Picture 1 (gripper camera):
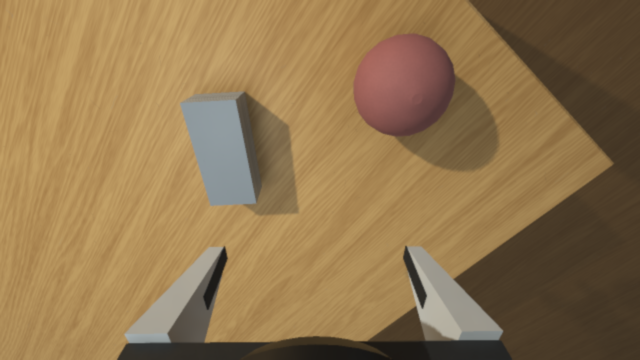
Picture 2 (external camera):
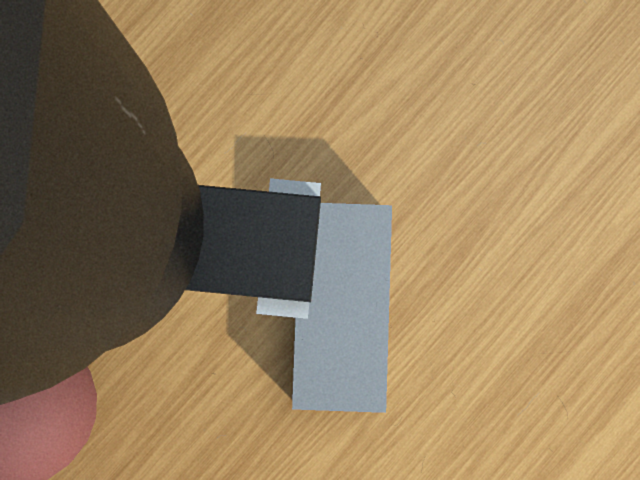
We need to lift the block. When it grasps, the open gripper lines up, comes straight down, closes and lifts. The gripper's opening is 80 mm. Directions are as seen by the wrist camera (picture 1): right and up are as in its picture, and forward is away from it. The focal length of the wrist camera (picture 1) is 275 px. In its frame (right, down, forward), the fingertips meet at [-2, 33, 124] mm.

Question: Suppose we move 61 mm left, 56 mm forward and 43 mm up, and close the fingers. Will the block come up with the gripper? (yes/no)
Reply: no

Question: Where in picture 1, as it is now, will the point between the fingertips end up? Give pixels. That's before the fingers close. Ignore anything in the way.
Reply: [224, 163]

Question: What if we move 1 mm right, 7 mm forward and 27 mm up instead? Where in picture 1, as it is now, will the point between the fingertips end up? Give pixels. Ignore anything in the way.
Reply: [317, 190]

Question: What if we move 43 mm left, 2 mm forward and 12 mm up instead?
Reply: [221, 225]

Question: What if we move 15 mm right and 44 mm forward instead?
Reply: [340, 233]

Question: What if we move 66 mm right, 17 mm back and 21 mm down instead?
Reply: [483, 317]

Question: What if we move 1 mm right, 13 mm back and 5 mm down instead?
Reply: [316, 273]

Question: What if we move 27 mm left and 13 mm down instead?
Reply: [256, 281]

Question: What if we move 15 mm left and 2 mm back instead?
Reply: [281, 253]

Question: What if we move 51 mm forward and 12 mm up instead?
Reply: [317, 212]
